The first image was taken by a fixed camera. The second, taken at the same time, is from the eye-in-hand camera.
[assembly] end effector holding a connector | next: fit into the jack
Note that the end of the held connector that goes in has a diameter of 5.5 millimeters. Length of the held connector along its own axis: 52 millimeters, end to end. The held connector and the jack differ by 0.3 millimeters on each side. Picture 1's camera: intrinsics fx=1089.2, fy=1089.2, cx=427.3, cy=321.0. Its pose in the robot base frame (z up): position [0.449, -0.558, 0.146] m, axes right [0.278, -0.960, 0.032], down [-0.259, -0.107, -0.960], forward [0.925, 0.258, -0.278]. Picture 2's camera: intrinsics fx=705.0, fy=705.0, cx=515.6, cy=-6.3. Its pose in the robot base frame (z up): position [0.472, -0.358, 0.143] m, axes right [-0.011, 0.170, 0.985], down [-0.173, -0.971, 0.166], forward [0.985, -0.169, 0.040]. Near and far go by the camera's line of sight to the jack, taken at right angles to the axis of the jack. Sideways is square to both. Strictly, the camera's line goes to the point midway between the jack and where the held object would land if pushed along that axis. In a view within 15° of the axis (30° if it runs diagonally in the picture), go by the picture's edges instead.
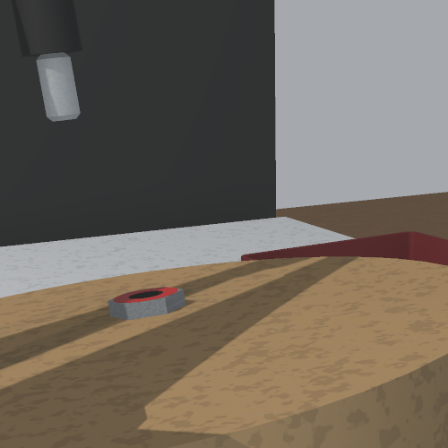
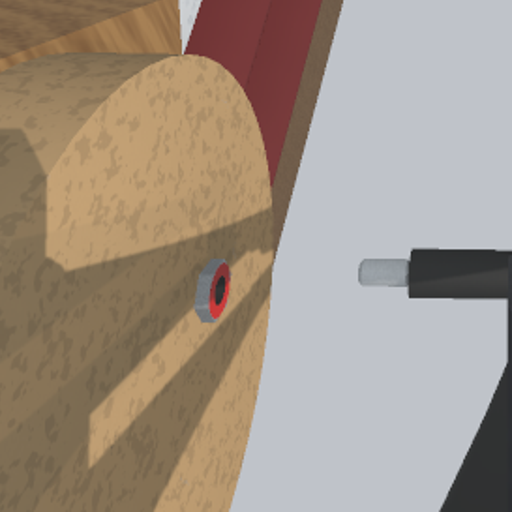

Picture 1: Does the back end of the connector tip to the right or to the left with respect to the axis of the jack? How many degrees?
0 deg
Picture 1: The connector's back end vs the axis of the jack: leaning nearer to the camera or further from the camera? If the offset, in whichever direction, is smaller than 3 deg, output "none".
none
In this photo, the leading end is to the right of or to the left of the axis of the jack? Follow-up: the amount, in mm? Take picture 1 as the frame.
left, 8 mm
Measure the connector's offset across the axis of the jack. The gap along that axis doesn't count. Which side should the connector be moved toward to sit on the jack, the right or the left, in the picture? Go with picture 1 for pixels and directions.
right
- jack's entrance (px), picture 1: (145, 295)
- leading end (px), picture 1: (64, 120)
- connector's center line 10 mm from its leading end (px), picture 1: (53, 59)
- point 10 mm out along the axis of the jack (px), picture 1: (135, 239)
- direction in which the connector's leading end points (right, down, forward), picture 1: [0.11, 0.97, 0.23]
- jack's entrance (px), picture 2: (219, 290)
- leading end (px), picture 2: (359, 272)
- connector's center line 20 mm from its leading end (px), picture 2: (452, 273)
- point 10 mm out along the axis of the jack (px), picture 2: (265, 290)
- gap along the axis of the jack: 32 mm
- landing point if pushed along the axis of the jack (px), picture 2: (211, 270)
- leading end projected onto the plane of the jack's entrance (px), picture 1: (98, 301)
